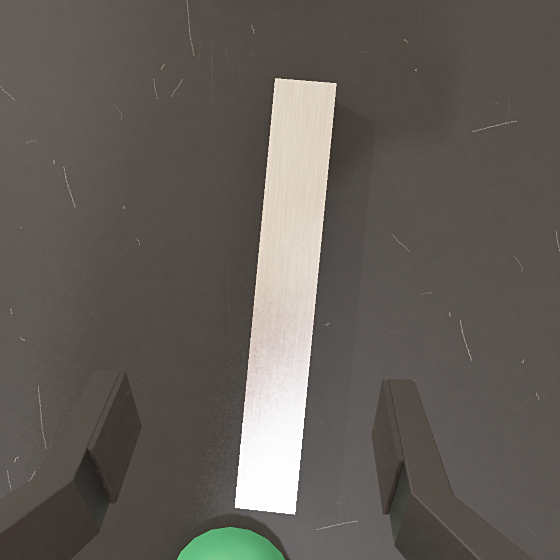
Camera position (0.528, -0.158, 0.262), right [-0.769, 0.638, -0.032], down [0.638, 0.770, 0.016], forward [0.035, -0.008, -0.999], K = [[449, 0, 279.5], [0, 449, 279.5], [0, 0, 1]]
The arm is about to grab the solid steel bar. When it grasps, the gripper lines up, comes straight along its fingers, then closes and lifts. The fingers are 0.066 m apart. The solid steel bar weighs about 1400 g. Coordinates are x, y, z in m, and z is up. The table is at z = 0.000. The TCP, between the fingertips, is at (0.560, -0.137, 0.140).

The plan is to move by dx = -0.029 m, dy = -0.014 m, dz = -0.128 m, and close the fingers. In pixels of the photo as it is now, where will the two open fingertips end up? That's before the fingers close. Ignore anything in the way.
(239, 282) and (358, 285)

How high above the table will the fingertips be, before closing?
0.012 m

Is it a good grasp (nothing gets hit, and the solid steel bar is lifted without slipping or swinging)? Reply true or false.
true
